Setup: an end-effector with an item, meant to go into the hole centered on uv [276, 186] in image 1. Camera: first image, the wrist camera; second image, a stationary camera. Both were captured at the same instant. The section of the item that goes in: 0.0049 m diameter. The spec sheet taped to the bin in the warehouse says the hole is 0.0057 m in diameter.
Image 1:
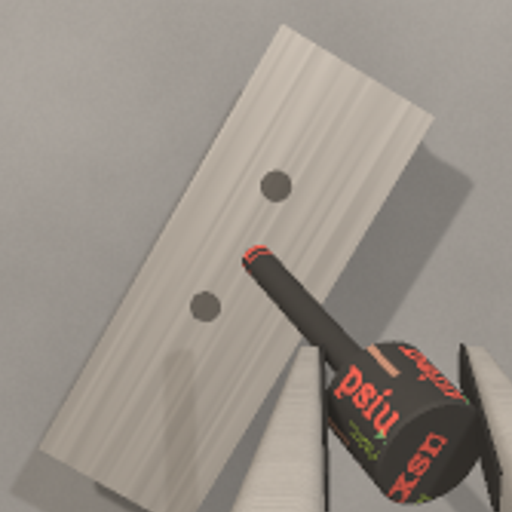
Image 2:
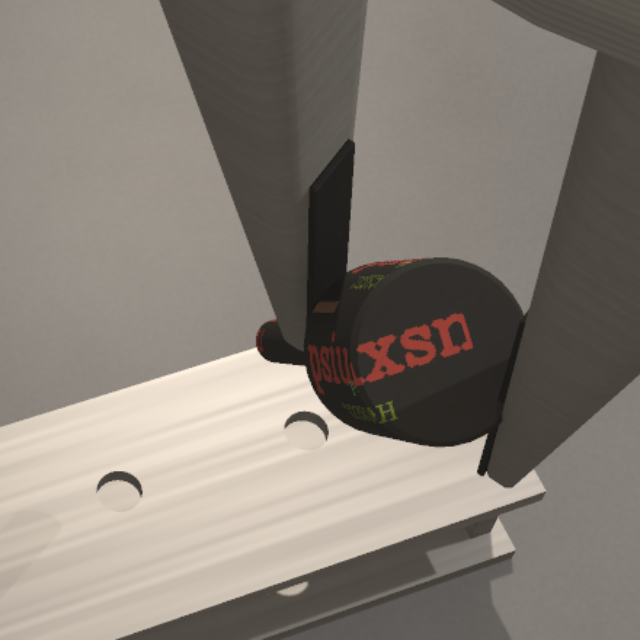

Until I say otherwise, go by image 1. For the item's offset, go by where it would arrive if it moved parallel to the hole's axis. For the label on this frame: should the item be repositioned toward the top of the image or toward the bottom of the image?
Top

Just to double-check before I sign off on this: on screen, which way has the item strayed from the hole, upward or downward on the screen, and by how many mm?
Downward, 9.3 mm

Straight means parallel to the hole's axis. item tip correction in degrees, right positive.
25

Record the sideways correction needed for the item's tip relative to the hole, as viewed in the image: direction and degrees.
Right, 25°

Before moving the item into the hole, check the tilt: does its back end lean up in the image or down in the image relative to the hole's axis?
Down

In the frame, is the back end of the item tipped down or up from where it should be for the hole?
down

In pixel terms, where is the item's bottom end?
[256, 259]

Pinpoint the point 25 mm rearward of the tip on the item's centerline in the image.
[326, 336]

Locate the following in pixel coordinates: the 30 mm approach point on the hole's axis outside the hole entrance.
[272, 199]

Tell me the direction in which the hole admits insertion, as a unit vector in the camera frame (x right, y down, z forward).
[0.00, -0.20, 0.98]

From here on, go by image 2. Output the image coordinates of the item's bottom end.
[277, 340]

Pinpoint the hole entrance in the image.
[306, 430]

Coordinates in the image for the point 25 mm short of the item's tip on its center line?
[340, 345]

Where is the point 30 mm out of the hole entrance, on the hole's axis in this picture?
[340, 303]

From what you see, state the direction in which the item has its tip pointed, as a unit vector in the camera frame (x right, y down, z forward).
[-0.16, 0.02, 0.99]

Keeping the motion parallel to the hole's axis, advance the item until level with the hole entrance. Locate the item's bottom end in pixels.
[247, 469]

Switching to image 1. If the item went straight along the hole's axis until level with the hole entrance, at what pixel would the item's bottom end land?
[262, 237]

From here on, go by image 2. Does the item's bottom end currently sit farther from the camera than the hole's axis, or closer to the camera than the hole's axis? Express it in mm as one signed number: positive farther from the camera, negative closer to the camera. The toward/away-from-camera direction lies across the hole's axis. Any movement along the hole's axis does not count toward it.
-7.6

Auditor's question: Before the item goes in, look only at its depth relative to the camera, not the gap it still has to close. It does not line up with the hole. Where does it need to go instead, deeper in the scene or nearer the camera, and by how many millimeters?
Deeper in the scene, 7.6 mm
